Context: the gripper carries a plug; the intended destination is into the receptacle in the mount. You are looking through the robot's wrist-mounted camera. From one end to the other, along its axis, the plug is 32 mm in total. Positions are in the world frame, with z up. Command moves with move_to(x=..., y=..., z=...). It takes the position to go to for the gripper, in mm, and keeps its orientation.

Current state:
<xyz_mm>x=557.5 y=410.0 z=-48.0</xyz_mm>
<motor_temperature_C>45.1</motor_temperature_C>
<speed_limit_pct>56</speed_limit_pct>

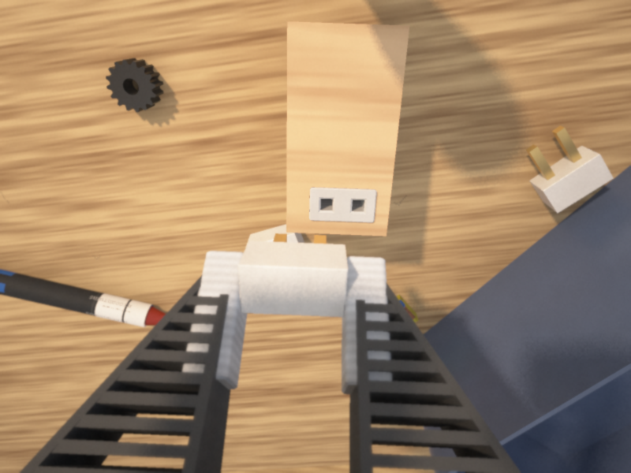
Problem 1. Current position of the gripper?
x=557.5 y=410.0 z=-48.0
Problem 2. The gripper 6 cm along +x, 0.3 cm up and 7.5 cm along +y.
move_to(x=617.5, y=485.0, z=-45.0)
